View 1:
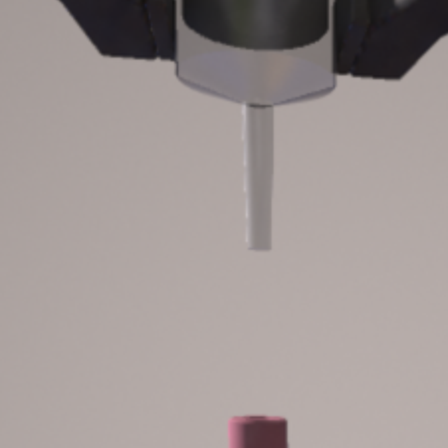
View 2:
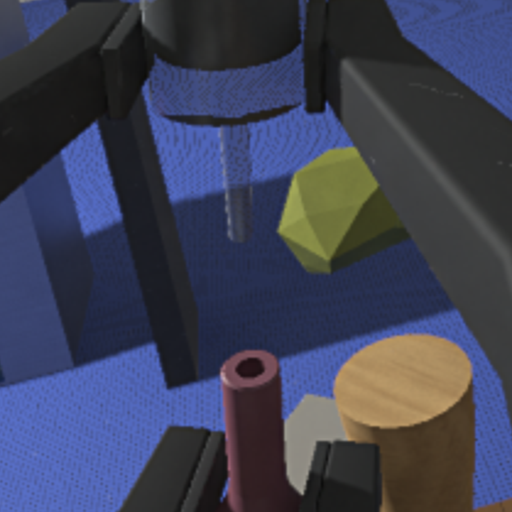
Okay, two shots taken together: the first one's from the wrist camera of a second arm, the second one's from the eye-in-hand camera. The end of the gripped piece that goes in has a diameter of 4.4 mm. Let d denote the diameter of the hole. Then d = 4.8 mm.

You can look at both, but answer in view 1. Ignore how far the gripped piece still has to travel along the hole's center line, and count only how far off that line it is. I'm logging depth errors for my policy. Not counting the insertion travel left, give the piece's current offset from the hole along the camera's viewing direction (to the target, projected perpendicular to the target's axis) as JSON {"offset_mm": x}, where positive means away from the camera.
{"offset_mm": -2.8}
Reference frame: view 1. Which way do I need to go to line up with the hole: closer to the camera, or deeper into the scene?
Deeper into the scene.
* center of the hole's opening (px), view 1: x=258, y=418
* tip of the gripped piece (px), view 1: x=259, y=249
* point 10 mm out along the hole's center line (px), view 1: x=257, y=353
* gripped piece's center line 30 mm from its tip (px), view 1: x=256, y=25
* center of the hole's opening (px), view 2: x=250, y=367
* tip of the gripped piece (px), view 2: x=241, y=236
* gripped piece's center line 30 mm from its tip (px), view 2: x=228, y=44
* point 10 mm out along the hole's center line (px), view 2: x=246, y=313
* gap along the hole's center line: 25.2 mm
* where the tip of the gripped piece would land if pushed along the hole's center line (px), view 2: x=251, y=380
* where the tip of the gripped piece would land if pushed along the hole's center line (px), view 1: x=261, y=419
